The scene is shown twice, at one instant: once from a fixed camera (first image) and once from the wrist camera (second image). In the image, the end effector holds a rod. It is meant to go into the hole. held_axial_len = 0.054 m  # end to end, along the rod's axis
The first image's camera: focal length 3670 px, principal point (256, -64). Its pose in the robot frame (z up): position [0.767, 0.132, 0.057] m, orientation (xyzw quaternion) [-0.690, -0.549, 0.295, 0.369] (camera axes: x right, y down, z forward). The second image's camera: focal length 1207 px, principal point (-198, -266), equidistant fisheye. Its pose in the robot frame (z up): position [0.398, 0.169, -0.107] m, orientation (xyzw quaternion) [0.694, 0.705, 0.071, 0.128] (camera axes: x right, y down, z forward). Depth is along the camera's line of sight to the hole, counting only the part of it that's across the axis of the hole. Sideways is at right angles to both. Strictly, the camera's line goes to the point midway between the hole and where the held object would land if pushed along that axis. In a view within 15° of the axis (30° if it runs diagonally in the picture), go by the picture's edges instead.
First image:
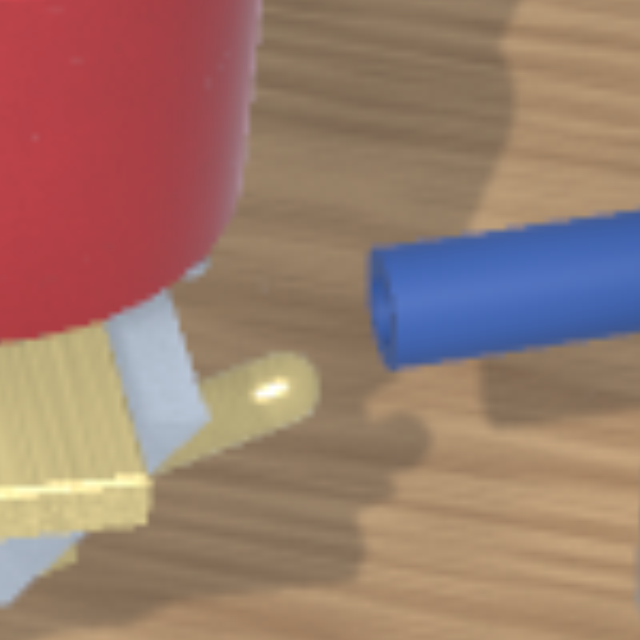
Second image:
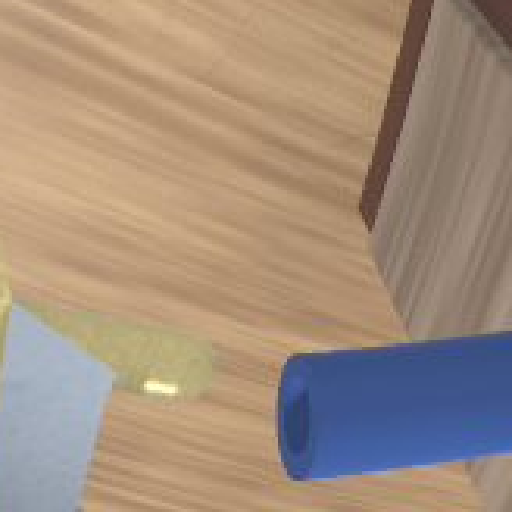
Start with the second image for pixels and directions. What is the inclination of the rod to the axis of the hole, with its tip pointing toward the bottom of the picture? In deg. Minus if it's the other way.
13
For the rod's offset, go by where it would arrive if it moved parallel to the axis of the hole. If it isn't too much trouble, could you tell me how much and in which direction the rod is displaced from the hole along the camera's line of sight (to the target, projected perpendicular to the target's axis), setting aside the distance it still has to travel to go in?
5.1 mm away from the camera
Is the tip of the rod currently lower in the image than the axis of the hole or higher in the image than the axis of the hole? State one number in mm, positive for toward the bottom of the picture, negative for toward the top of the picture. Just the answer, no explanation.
-5.2
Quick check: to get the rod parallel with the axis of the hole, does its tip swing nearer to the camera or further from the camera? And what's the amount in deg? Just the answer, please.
11 degrees further
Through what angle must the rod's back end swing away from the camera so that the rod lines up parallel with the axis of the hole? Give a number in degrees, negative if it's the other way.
-11
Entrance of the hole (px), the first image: (381, 309)
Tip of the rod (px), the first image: (317, 375)
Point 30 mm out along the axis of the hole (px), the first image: (93, 352)
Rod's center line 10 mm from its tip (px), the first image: (226, 409)
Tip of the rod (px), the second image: (214, 371)
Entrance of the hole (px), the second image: (296, 417)
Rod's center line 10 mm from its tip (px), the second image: (115, 354)
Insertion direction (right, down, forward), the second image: [1.00, 0.03, -0.08]
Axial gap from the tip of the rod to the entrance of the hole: 6.8 mm
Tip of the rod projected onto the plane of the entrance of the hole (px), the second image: (279, 367)
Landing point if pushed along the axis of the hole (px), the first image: (381, 365)
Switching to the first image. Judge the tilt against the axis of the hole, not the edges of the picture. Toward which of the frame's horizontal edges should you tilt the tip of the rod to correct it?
Toward the bottom edge
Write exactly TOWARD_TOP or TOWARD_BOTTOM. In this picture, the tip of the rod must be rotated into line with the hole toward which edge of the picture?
TOWARD_BOTTOM
